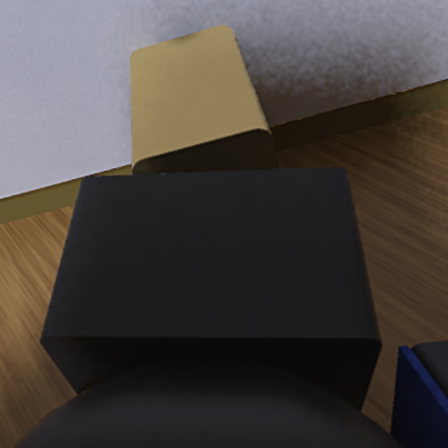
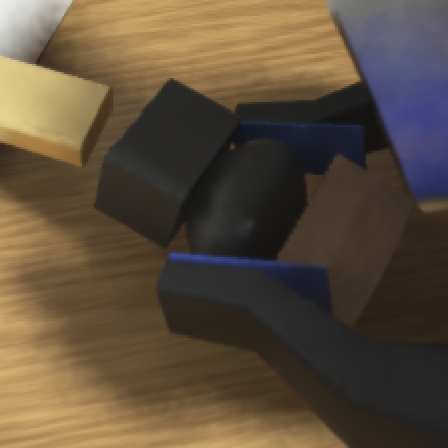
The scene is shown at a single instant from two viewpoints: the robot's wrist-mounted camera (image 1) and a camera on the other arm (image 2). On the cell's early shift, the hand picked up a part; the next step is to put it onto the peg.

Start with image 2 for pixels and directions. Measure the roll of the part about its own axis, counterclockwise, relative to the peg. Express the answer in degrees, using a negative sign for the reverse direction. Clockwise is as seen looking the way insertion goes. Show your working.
Across its leading end, its midline runs from (98,183) to (163,104)
Matched to the peg, that would run from (97,188) to (164,99)
So it's rolled about 8° clockwise
Answer: -8
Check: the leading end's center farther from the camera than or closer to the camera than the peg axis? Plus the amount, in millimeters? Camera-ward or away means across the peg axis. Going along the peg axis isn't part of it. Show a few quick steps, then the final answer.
Image 2: leading end at (132,141), peg at (97,127)
Image 1: leading end at (216,226), peg at (206,172)
Let g be the gap along the axis, d the offset away from image 2's camera, and s the offset downward in image 2
s ≈ 0.8 mm
In image 2 it looks 7.4 mm out along the axis: 0.97 g + 0.25 d = 7.4
In image 1 it looks -0.1 mm across the axis (right is positive): 0.62 d - 0.78 s = -0.1
Solving: g = 7.4 mm, d = 0.8 mm
Answer: 0.8 mm farther
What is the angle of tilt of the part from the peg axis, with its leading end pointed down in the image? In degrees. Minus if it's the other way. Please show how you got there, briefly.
Leading end at (132,141)
50 mm back along its center line: (354,271)
If it were straight, that would be at (375,223)
The difference has a component of 52.6 px down in the image
At about 5.21 px/mm, that's 52.6 / 5.21 = 10.1 mm
Its rear end leans asin(10.1 / 50) = 12° that way, so its leading end points up in the image
Answer: -12
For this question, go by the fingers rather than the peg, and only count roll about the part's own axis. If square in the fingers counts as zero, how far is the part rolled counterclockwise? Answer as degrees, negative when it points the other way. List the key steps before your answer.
Across its leading end, its midline runs from (98,183) to (163,104)
Square in the fingers, that would run from (99,178) to (161,109)
So it's rolled about 7° counterclockwise
Answer: 7
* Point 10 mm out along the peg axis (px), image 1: (219,236)
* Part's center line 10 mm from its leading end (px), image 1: (214,314)
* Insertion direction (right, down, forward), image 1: [-0.09, -0.62, 0.78]
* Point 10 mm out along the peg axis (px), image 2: (144,141)
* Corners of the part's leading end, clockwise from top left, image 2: (171,74), (156,131), (92,209), (103,154)
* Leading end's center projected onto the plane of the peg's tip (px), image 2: (97,131)
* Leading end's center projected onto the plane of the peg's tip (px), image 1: (207,179)
